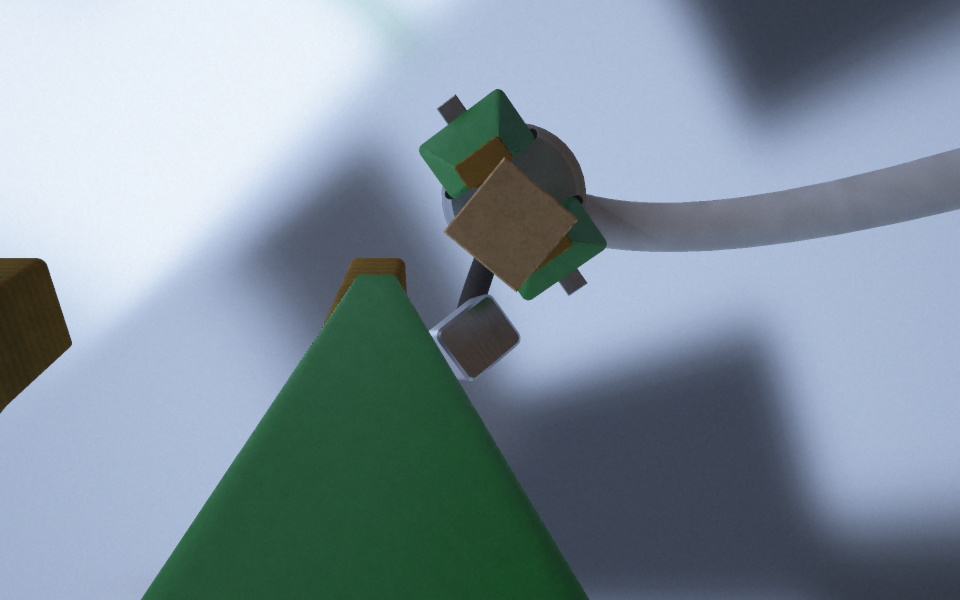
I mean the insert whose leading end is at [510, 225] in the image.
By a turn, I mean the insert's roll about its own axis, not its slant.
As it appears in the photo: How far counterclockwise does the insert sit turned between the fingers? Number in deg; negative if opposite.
+15
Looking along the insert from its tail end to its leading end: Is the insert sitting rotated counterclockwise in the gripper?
no
